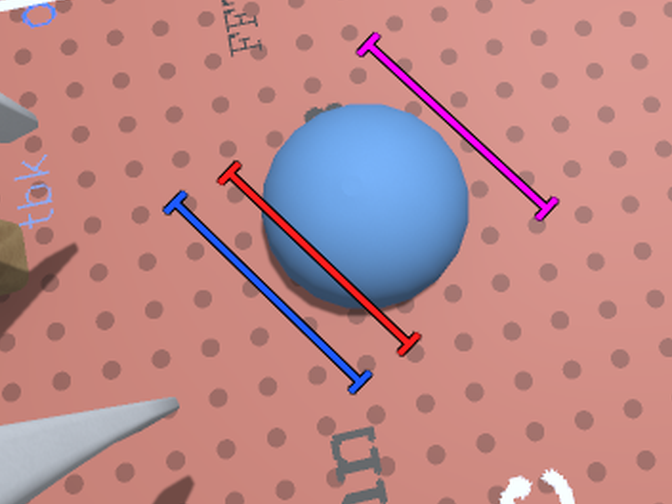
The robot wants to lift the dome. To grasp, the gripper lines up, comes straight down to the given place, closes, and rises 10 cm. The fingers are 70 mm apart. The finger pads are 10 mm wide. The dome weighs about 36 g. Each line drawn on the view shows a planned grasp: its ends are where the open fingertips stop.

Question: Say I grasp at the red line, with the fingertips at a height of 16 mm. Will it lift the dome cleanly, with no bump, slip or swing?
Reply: No
